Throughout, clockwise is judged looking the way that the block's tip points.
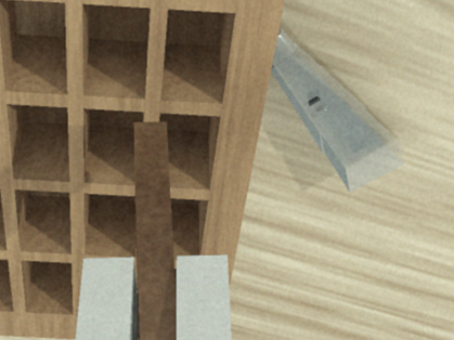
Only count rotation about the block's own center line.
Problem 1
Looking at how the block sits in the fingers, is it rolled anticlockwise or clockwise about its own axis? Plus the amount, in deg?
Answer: clockwise, 4 degrees
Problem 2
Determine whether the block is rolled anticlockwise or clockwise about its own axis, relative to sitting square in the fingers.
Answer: clockwise
